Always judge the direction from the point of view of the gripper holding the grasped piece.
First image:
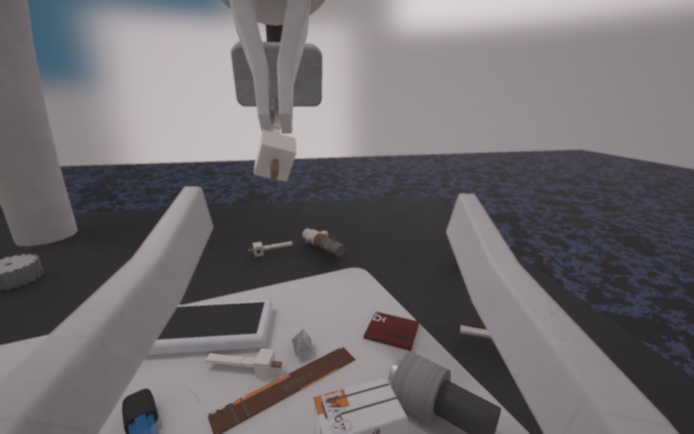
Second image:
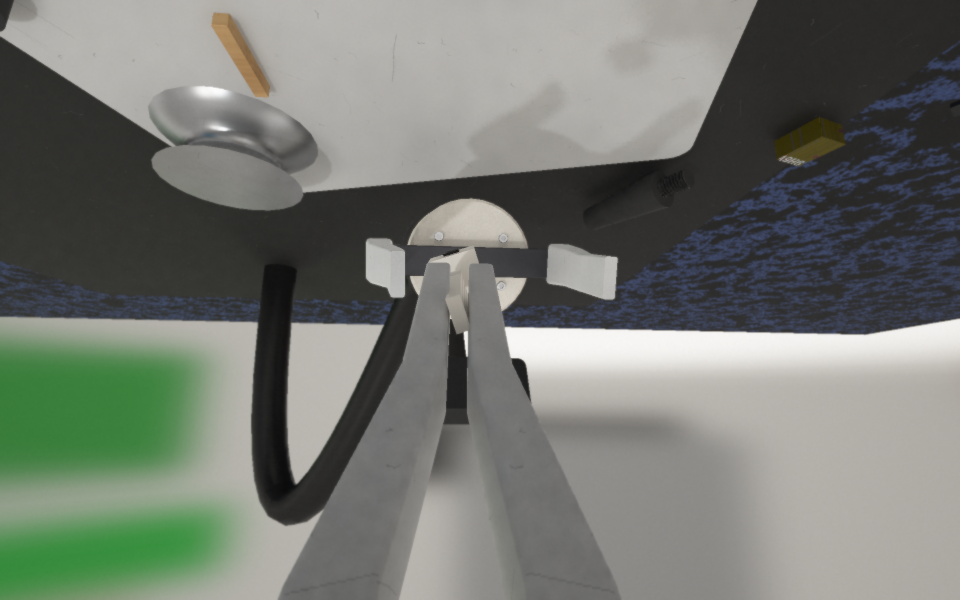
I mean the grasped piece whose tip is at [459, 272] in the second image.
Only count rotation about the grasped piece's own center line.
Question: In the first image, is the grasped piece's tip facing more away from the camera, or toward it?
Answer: Toward
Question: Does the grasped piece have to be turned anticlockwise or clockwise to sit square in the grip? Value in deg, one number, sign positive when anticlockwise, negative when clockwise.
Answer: -18.7
